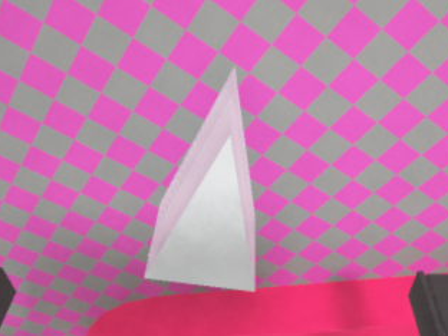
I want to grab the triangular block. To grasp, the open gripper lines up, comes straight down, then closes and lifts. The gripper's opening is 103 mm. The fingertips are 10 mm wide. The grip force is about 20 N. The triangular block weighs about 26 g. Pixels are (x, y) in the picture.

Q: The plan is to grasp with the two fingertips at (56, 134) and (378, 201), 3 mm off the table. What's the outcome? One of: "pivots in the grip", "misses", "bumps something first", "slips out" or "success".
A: success
